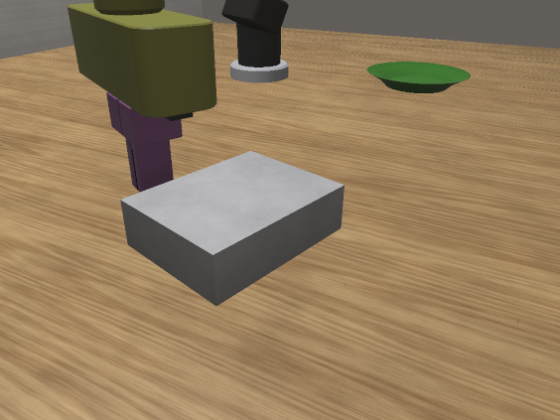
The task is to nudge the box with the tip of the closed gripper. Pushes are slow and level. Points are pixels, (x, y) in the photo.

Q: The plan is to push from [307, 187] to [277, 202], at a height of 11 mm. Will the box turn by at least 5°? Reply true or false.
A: false
